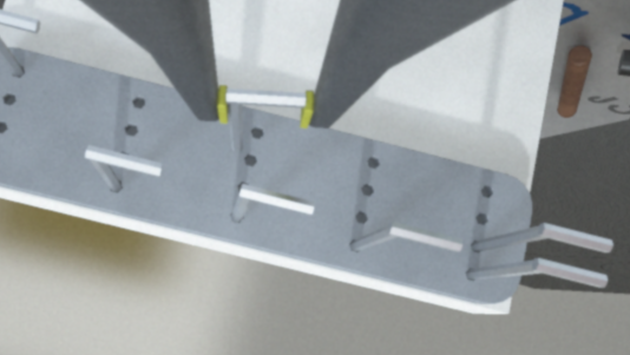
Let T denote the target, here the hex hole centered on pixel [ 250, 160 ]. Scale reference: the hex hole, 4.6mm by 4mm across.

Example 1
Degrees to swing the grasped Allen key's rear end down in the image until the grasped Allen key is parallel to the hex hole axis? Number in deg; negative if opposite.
+1

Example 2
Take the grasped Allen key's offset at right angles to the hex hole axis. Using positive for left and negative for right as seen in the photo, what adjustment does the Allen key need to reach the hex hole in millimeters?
-4.9 mm

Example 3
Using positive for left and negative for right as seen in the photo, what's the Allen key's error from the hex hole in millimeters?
+4.9 mm

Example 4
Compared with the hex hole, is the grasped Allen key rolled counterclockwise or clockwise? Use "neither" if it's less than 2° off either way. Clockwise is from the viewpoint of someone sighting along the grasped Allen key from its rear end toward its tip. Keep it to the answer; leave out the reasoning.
counterclockwise

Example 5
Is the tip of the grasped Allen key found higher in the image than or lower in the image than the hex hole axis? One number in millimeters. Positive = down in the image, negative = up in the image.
-2.5

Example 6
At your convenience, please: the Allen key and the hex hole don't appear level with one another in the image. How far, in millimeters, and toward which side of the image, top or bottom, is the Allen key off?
Toward the top, 2.5 mm
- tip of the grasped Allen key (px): (237, 148)
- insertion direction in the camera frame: [-0.09, 0.14, 0.99]

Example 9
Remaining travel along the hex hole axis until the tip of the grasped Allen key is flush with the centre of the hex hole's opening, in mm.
Can't tell exactly when looking along the axis: roughly 0 to 18 mm. A side view would settle it.
